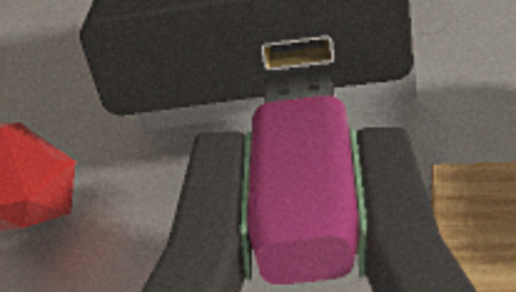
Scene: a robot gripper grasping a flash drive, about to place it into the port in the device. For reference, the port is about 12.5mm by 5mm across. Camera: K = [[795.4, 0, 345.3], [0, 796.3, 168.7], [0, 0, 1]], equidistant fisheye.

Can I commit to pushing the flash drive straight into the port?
Yes. It's lined up and straight, so slide it straight in.

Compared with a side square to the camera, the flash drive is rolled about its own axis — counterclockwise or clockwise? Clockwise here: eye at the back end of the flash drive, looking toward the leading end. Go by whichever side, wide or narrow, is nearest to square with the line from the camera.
counterclockwise

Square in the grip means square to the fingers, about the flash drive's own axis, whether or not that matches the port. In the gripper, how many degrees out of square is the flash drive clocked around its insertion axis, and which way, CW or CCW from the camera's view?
7° CCW

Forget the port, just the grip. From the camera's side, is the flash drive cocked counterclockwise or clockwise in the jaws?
counterclockwise
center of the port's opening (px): (297, 53)
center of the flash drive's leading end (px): (299, 82)
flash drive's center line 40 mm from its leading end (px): (304, 241)
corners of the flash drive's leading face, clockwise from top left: (264, 76), (331, 67), (334, 88), (268, 96)
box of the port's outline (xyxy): [263, 37, 332, 68]
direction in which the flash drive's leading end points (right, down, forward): [-0.06, -0.64, 0.77]
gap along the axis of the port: 10.1 mm
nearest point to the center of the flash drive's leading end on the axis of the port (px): (298, 82)
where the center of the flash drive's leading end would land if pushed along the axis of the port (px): (299, 52)
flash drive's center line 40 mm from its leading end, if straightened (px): (303, 240)
